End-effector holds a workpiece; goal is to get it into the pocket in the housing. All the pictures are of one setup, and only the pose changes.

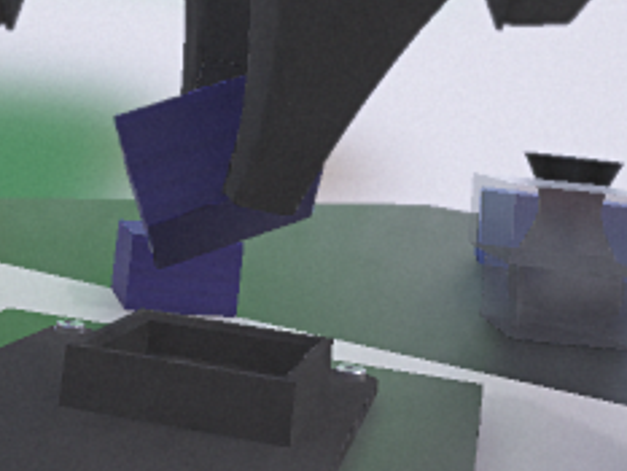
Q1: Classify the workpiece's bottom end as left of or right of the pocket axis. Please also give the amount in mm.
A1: Right, 2.5 mm
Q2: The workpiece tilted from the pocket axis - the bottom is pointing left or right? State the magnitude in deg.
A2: Right, 25°
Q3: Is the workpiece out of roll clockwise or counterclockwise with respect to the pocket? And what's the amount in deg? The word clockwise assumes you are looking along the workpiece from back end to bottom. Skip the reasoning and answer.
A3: Counterclockwise, 17°
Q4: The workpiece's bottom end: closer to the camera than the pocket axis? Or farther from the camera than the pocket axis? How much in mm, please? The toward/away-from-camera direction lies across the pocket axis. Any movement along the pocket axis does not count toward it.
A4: Closer, 2.2 mm
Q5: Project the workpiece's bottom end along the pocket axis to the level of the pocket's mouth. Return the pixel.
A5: (223, 345)
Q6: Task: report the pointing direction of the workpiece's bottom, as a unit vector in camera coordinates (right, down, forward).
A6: [0.33, 0.83, -0.44]

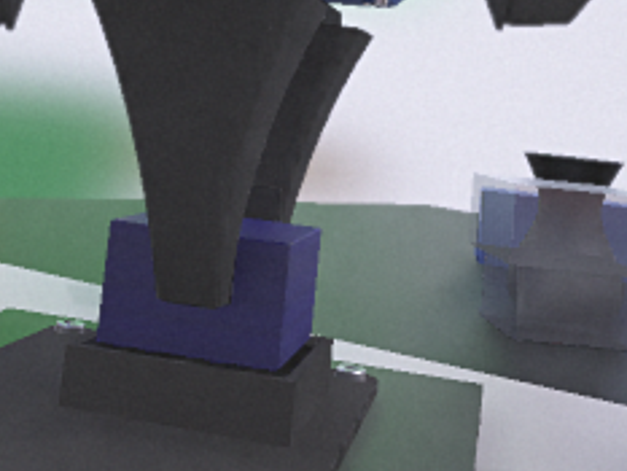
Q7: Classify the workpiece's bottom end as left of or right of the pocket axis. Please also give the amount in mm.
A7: 0.0 mm
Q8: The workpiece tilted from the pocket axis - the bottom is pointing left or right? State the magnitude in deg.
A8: 0°
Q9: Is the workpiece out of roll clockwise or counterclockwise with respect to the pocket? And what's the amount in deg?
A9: 0°
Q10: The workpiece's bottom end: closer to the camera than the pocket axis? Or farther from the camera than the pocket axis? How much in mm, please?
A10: 0.0 mm
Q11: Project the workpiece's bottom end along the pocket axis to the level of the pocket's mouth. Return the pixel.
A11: (209, 341)
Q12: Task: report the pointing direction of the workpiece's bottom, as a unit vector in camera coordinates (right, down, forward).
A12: [-0.11, 0.99, -0.13]

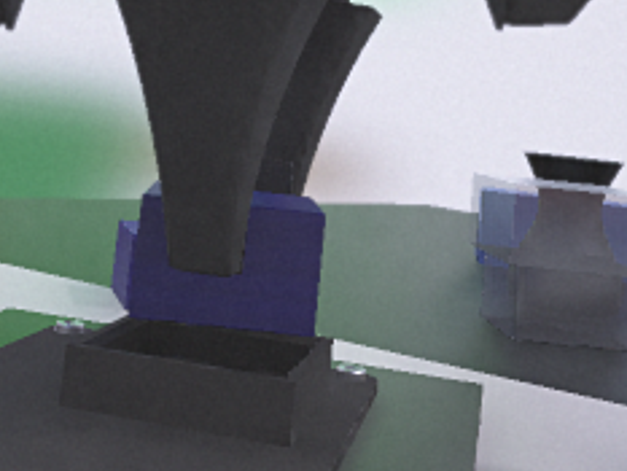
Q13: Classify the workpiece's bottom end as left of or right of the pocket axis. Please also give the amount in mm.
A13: Right, 1.6 mm
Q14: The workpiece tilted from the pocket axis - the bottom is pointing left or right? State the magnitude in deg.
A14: 0°
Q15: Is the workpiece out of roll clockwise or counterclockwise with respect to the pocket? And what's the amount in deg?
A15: Counterclockwise, 14°
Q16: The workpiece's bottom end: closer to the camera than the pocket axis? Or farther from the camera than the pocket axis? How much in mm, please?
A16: Farther, 2.3 mm
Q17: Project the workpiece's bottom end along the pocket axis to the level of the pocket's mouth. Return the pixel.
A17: (218, 339)
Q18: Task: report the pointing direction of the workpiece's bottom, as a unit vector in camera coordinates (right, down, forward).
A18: [-0.11, 0.99, -0.13]

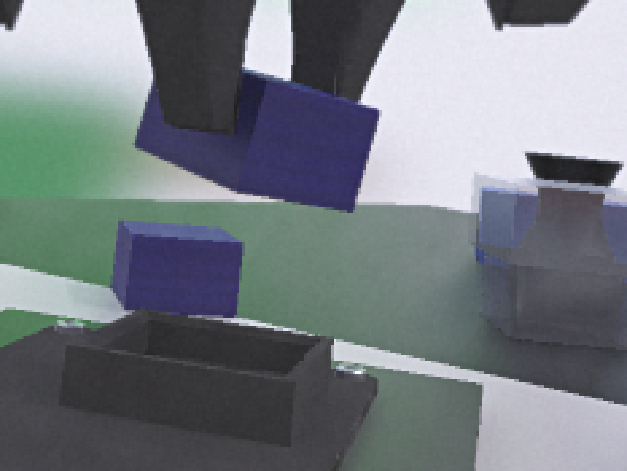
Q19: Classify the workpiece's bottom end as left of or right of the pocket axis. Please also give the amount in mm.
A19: Right, 2.8 mm
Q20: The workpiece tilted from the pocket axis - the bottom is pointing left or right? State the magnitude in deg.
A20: Left, 10°
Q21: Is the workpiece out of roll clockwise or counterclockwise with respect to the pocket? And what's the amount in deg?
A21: Clockwise, 34°
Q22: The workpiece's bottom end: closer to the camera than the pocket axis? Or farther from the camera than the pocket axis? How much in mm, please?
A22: Farther, 13.1 mm
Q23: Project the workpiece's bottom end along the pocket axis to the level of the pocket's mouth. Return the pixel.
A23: (226, 328)
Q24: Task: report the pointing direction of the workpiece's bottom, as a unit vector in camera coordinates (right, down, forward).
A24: [-0.28, 0.96, -0.08]
